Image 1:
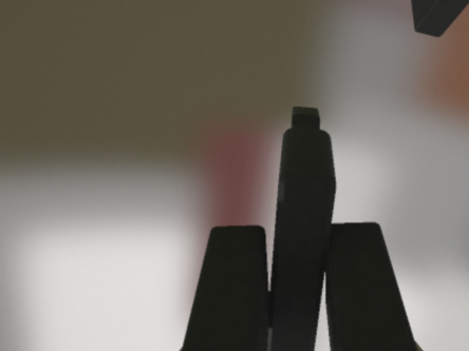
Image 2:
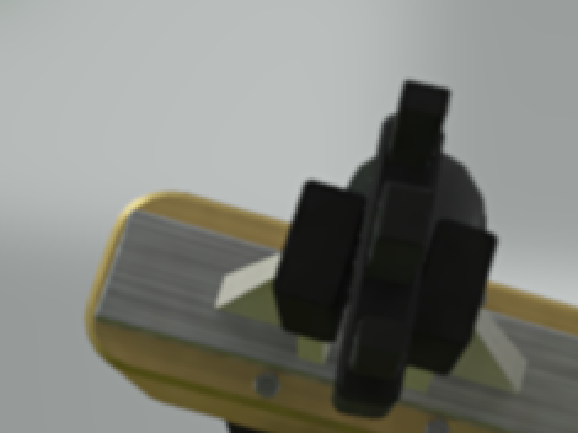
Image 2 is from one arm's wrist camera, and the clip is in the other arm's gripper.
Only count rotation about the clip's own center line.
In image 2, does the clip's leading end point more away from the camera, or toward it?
Toward

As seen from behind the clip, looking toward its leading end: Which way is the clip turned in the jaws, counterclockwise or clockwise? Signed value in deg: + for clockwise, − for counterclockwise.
6

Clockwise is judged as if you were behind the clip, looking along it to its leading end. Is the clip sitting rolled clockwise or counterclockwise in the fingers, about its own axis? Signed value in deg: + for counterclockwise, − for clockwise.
-6

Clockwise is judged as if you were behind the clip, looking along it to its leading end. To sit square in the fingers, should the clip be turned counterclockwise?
Yes
